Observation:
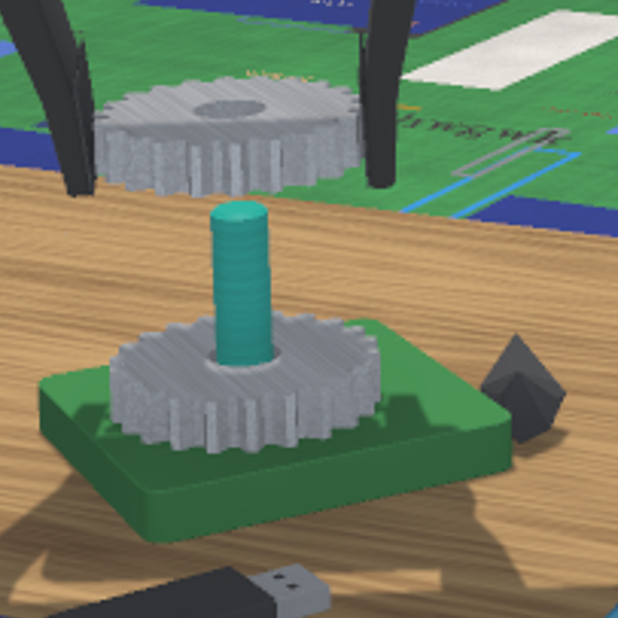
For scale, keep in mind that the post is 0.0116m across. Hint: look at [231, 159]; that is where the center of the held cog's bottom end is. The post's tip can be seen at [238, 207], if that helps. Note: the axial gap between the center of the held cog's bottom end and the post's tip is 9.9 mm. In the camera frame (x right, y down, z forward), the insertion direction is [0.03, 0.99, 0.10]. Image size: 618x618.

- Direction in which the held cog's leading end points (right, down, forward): [0.03, 0.99, 0.10]
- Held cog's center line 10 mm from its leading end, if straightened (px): [229, 110]
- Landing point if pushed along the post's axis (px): [233, 207]
